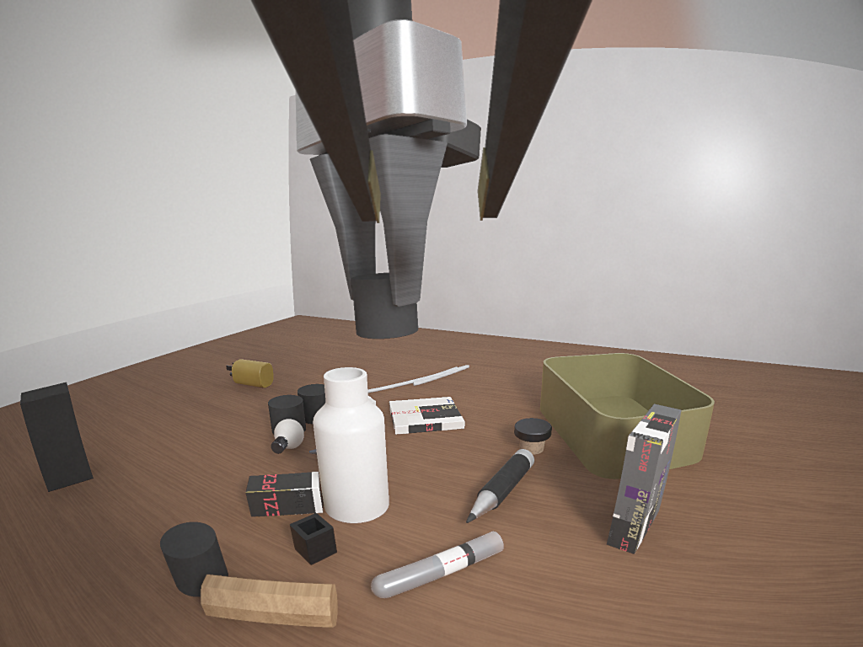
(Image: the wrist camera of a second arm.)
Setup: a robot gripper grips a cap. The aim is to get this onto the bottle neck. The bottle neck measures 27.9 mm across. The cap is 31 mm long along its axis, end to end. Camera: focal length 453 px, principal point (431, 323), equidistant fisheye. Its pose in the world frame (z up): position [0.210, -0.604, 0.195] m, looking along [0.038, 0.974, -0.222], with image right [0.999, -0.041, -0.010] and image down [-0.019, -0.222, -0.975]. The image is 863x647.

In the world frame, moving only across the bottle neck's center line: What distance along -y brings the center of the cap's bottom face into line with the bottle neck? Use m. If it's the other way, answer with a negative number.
-0.031
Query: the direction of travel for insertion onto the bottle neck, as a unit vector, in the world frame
[0.00, 0.00, -1.00]
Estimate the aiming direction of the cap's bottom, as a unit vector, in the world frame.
[0.04, -0.02, -1.00]
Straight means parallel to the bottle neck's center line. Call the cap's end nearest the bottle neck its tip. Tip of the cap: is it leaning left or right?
Right.
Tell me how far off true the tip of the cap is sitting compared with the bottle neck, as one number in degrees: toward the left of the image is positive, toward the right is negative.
-2°
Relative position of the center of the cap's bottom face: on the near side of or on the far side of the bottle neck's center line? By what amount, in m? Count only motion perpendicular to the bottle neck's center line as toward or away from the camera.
0.034 m to the near side
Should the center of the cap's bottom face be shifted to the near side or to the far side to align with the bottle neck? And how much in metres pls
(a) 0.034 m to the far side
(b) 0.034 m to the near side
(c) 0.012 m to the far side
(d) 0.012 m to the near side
a
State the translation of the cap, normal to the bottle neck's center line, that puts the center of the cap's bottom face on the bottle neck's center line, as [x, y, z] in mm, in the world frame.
[-30.1, 30.6, 0.0]
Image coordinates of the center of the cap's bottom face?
(387, 331)
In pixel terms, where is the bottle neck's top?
(345, 373)
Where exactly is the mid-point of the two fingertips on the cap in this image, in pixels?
(384, 301)
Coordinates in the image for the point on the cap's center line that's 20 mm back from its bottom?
(384, 295)
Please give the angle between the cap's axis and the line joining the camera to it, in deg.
77
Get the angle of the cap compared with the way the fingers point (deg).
0
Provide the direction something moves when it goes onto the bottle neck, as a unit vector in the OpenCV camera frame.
[0.01, 0.97, 0.22]
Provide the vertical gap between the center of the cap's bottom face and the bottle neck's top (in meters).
0.035
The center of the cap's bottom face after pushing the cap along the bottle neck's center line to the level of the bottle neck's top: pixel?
(389, 390)
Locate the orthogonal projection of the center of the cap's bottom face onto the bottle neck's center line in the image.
(341, 320)
